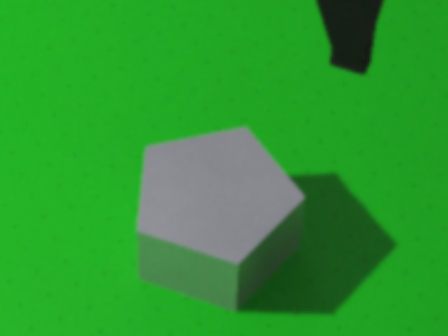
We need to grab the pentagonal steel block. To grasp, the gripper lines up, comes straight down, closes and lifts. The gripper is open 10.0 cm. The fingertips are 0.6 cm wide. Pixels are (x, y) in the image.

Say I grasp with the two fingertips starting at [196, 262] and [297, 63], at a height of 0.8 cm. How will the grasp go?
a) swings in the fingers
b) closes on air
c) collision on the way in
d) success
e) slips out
c
